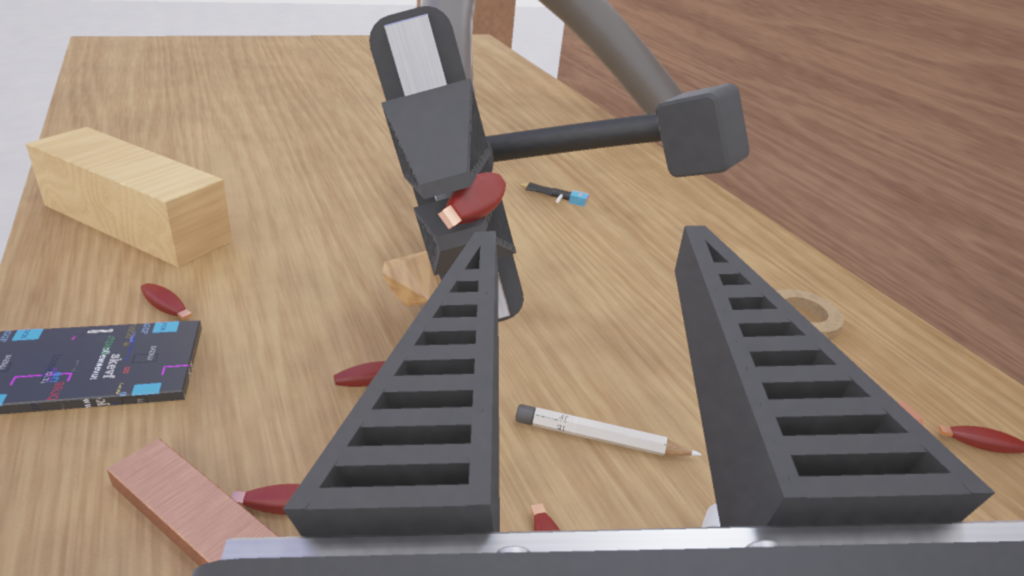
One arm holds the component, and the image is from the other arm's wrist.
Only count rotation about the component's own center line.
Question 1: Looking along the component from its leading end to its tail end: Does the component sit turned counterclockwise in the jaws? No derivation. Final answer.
Yes

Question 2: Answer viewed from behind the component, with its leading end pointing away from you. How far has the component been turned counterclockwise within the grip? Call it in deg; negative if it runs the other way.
-22.3
